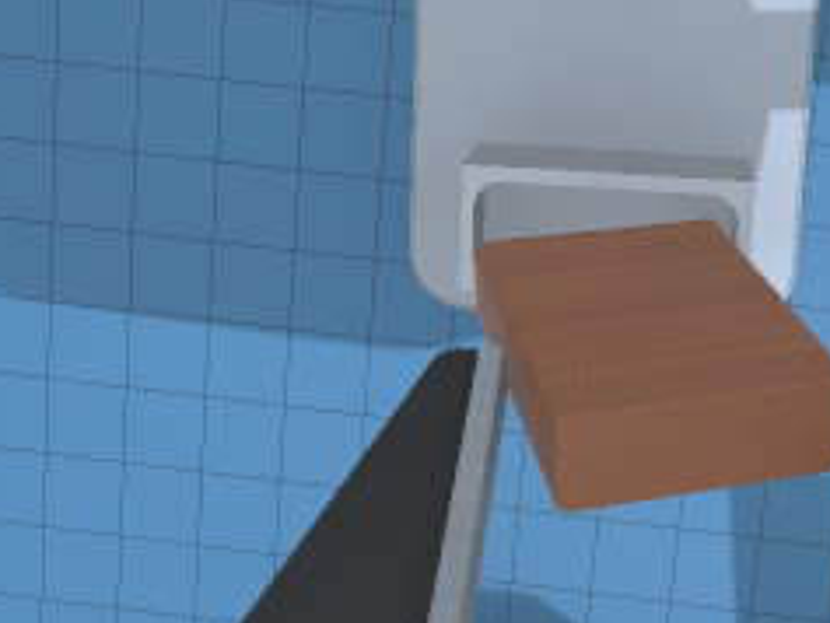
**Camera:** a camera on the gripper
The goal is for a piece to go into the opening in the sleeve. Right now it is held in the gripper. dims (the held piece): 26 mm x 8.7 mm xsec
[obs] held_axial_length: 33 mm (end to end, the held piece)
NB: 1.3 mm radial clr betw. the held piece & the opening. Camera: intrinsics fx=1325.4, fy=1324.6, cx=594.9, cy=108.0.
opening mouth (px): [603, 239]
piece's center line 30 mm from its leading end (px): [697, 424]
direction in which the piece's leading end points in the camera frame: [-0.27, -0.32, 0.91]
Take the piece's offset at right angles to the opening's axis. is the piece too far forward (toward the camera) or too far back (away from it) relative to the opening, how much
too far back, 1 mm
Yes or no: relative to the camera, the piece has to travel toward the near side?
Yes
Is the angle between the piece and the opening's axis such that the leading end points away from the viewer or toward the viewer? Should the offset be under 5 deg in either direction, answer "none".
toward
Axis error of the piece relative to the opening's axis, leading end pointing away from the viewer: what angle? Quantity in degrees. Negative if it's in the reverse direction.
-6.1
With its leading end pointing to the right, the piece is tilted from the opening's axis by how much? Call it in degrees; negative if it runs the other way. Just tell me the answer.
-20.2
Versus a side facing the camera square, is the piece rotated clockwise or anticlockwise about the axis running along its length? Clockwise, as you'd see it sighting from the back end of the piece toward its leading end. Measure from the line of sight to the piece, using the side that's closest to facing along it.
clockwise
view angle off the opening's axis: 15.5 deg
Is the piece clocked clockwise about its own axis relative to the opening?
no
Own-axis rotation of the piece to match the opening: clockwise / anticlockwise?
clockwise
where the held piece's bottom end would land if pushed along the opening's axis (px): [603, 248]
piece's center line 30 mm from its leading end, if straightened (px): [579, 374]
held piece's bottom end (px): [600, 268]
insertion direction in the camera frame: [0.06, -0.17, 0.98]
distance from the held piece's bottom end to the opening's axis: 1 mm
